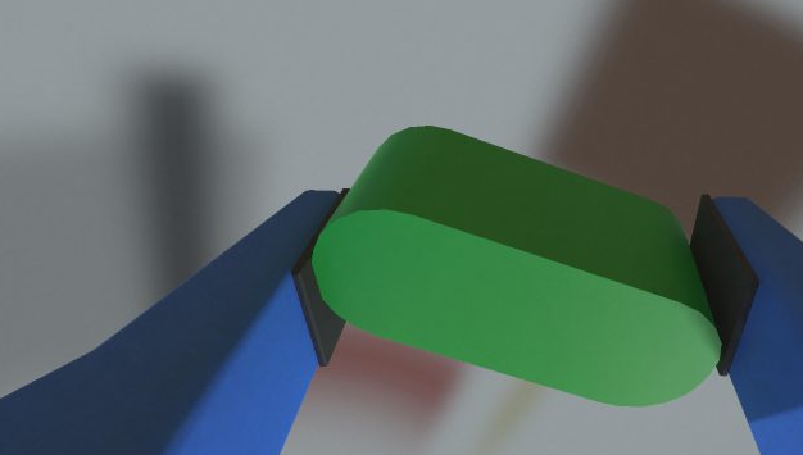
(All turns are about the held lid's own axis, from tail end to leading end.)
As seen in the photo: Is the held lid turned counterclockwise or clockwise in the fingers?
clockwise
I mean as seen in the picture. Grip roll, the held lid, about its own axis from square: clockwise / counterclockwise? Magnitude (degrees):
clockwise, 19°
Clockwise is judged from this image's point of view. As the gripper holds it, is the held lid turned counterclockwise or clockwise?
clockwise
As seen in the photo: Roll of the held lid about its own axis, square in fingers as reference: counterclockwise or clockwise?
clockwise
